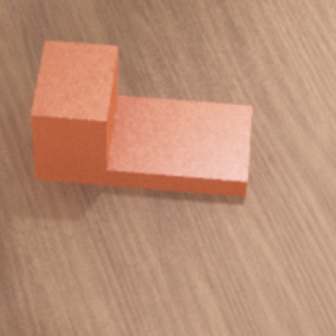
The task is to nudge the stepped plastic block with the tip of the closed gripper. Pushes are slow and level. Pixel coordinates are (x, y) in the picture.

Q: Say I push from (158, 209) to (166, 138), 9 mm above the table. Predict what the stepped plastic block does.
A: It slides, and turns counterclockwise by about 35° (seen from above).
